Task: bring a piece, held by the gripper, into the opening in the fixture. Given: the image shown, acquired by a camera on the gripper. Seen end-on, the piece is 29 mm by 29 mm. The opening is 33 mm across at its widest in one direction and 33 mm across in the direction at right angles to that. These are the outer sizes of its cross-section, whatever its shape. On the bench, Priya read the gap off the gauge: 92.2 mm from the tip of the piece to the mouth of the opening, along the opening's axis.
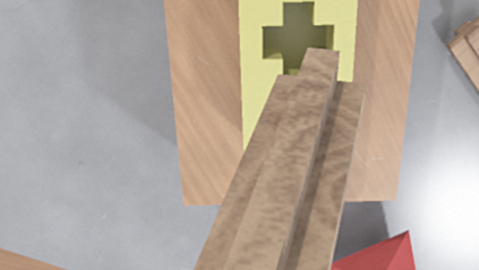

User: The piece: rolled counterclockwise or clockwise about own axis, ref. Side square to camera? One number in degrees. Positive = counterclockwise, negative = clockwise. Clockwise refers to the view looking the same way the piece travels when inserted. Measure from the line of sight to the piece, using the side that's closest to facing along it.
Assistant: +12
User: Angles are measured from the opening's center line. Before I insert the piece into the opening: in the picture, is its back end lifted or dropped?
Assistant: Dropped
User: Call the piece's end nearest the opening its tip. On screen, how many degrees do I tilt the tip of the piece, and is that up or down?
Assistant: 13°, down
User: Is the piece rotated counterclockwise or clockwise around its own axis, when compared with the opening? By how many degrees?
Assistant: 3° clockwise
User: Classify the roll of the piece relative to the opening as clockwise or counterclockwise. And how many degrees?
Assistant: 3° clockwise
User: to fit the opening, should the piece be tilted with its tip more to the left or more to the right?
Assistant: left
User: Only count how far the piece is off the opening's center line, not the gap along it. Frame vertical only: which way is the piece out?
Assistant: Toward the bottom
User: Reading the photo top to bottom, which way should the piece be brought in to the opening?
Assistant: Toward the top
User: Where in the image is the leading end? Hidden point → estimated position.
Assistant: (320, 92)
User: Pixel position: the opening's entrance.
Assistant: (298, 42)
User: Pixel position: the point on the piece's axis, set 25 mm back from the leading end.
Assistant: (309, 130)
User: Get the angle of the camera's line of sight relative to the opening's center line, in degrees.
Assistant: 10
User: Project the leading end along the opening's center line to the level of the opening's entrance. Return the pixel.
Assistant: (298, 44)
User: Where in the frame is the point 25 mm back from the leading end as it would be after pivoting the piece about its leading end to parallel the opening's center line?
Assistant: (330, 111)
